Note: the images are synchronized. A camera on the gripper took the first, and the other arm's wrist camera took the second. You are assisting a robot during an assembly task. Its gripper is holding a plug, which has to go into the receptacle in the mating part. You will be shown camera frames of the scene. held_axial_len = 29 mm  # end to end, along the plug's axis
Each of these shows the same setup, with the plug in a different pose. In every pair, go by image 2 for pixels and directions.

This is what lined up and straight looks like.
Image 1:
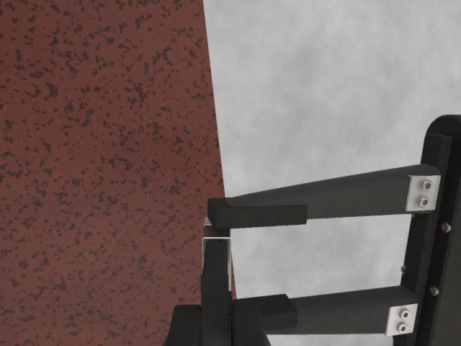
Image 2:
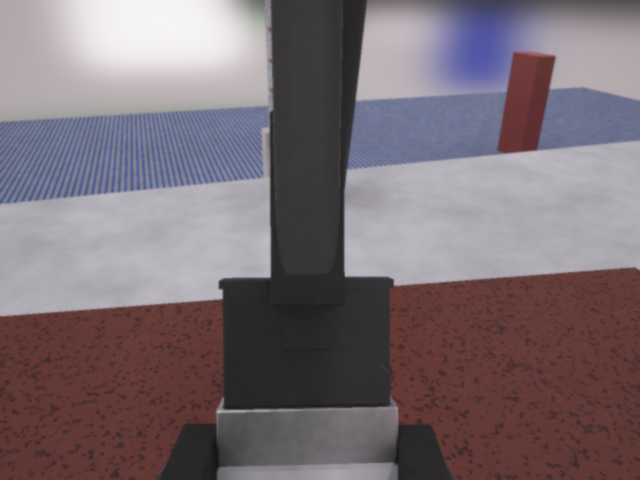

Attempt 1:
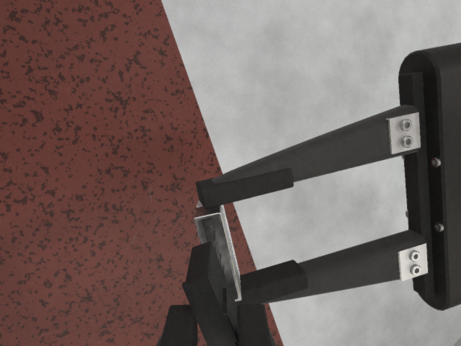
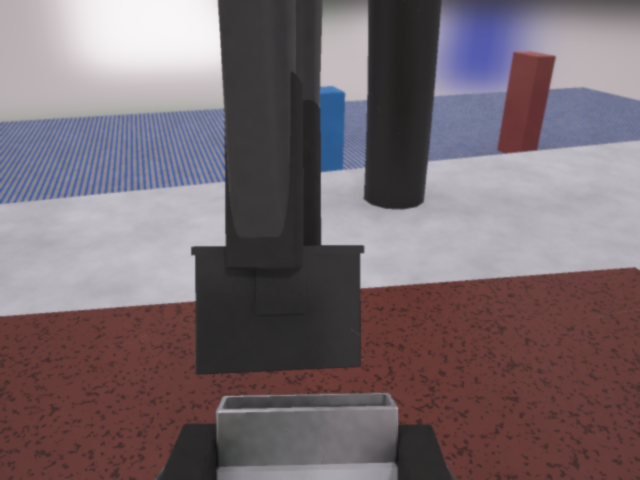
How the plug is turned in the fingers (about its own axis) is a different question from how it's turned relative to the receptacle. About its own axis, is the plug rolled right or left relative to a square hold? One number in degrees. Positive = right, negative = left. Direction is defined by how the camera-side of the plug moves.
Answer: 19.3

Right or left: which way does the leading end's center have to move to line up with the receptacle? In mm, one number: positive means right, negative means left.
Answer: 7

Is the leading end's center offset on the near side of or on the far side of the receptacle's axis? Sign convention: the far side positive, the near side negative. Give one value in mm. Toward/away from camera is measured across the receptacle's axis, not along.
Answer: 2

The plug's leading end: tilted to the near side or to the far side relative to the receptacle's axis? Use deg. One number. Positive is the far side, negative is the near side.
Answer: 0.0

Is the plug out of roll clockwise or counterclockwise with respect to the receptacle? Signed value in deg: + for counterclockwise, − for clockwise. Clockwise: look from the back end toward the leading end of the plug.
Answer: 6.7

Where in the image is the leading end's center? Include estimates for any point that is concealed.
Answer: (279, 366)

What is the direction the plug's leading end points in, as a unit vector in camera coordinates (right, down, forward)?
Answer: [0.01, 1.00, 0.01]

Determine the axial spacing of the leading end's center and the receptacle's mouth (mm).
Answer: 8 mm

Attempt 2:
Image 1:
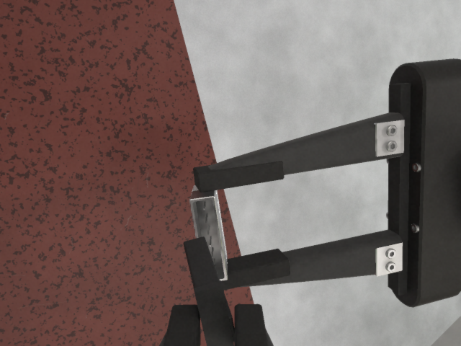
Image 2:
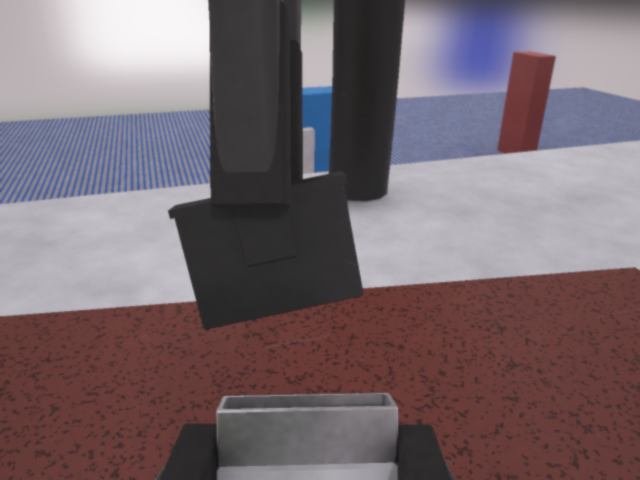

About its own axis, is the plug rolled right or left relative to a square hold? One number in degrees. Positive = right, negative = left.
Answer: 8.0

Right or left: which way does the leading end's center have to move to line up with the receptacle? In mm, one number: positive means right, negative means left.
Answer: 5

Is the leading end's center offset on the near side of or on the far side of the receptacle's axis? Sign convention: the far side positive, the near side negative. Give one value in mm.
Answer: 3

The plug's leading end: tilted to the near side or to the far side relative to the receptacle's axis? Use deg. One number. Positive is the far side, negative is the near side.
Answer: 12.3

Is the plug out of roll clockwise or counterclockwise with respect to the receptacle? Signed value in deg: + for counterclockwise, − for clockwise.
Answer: 1.3

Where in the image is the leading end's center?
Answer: (284, 307)

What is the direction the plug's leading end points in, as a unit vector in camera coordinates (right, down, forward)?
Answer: [0.19, 0.96, 0.22]

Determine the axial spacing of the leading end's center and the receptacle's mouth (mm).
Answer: 22 mm

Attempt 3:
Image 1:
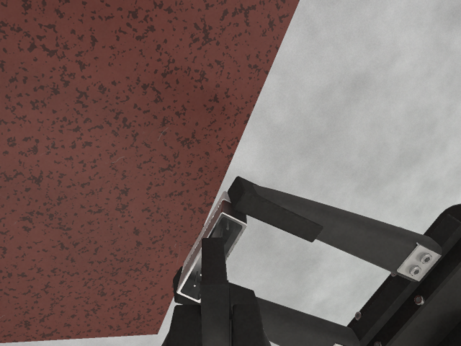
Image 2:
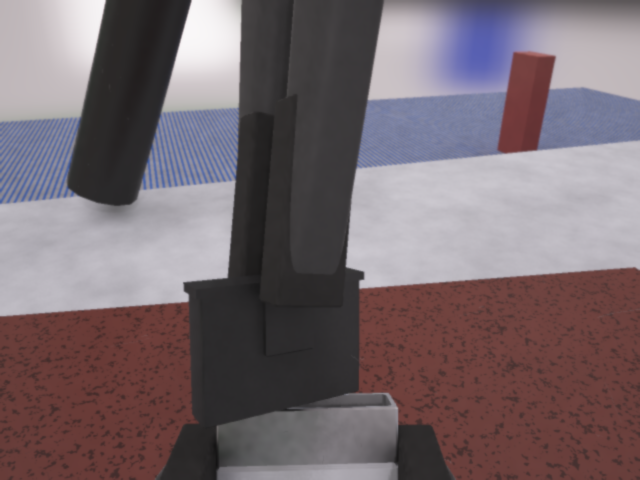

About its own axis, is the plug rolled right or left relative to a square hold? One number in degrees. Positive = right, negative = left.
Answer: 0.1

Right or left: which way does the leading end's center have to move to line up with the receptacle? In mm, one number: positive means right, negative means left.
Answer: 6

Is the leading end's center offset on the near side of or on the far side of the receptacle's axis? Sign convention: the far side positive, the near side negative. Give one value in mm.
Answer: -5

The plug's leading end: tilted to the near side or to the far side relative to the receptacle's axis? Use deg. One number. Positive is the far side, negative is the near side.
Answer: 5.8

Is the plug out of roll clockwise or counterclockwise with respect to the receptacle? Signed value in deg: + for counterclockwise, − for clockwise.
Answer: 27.7

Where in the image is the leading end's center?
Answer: (280, 402)

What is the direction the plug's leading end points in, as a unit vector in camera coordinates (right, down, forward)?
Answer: [0.00, 0.99, 0.11]

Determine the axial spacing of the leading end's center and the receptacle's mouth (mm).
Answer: 1 mm

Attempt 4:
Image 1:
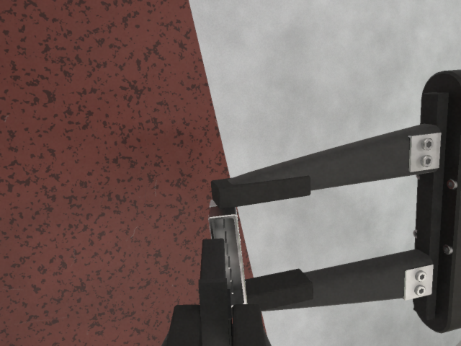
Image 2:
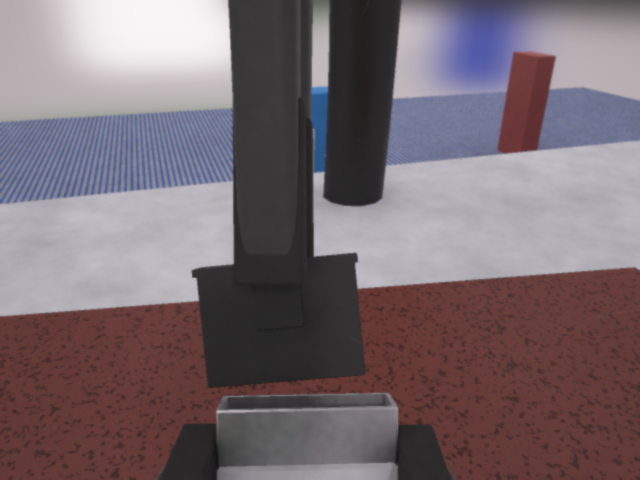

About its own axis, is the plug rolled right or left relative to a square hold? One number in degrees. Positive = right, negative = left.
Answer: 1.6

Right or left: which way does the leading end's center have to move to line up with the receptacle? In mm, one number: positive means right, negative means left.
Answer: 5

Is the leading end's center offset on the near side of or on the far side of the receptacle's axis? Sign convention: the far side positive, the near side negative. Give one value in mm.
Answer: 6

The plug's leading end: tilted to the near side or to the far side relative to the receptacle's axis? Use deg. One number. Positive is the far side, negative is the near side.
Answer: 0.8

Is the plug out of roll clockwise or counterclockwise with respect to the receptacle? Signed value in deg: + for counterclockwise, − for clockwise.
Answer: -5.1

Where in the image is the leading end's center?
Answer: (287, 376)

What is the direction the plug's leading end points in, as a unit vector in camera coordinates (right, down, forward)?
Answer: [0.10, 1.00, 0.02]

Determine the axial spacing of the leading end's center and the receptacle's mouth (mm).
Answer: 4 mm
